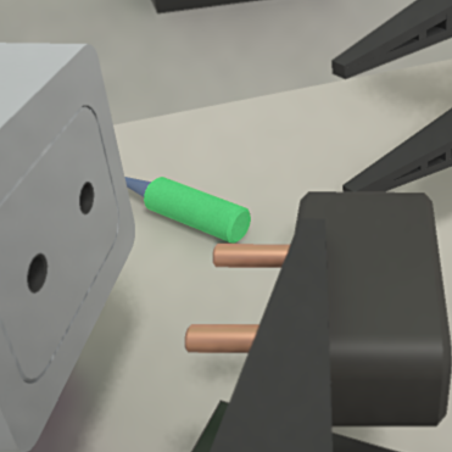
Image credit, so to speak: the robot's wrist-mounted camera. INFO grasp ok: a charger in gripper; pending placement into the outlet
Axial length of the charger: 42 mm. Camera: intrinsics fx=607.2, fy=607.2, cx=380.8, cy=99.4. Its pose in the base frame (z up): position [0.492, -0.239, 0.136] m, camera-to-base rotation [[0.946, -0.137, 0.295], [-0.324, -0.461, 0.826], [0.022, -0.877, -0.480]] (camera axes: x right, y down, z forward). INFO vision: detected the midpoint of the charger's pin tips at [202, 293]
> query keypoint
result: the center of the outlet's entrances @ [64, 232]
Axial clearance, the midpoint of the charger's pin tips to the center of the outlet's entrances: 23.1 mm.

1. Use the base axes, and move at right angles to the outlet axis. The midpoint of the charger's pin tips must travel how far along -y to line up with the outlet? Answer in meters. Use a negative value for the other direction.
-0.003

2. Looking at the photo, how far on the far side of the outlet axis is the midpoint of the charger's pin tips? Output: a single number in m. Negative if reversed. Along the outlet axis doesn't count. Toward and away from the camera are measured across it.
0.005

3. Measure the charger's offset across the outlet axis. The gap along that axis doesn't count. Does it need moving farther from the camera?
No.

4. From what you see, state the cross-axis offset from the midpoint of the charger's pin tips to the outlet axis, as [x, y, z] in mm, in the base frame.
[1.1, 3.5, 10.6]

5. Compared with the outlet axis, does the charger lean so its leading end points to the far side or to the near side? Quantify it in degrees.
0°

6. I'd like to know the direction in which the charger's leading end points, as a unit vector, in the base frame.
[-0.95, 0.32, 0.00]

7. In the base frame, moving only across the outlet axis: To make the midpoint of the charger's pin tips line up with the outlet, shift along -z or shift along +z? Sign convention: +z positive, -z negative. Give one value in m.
0.011

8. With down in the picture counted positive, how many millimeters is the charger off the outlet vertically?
10 mm

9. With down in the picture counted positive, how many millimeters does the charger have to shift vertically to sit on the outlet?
-10 mm
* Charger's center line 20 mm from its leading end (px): [316, 294]
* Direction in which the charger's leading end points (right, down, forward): [-1.00, -0.01, -0.02]
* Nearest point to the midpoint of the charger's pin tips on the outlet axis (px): [199, 233]
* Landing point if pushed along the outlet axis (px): [68, 293]
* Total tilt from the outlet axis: 0°
